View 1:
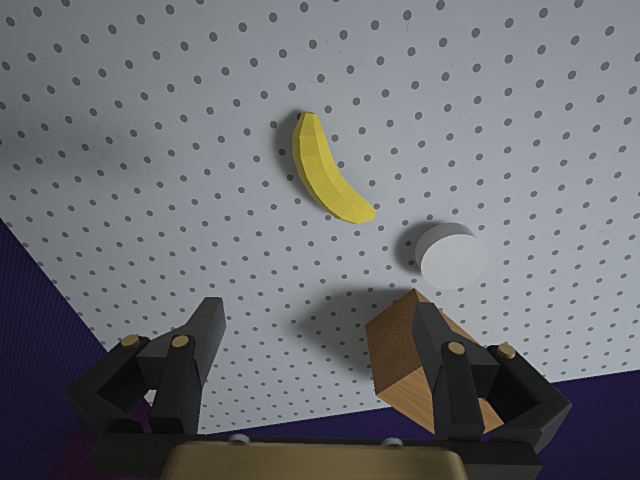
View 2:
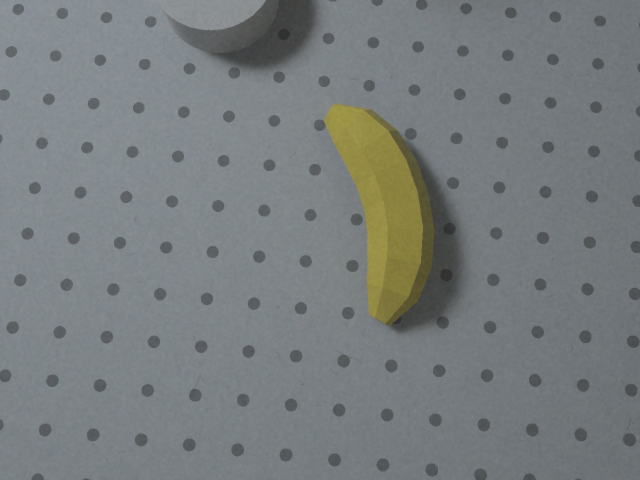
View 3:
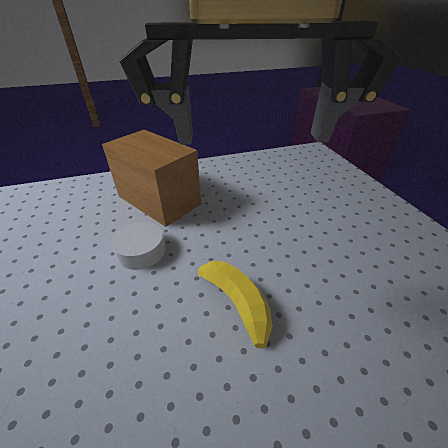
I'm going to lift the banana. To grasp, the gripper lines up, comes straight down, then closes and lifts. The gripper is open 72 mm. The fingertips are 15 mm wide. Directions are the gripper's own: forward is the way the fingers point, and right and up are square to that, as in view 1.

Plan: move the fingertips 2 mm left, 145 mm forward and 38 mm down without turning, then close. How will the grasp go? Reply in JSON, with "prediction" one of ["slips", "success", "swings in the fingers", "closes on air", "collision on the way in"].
{"prediction": "closes on air"}

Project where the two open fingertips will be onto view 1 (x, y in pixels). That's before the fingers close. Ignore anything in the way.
(275, 230) and (362, 232)

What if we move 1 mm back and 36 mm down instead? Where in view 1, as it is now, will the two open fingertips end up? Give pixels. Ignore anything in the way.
(233, 379) and (400, 383)

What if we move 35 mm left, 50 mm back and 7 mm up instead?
(16, 428) and (321, 436)

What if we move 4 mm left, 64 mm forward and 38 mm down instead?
(254, 290) and (372, 293)

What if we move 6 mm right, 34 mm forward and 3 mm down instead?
(256, 269) and (407, 273)
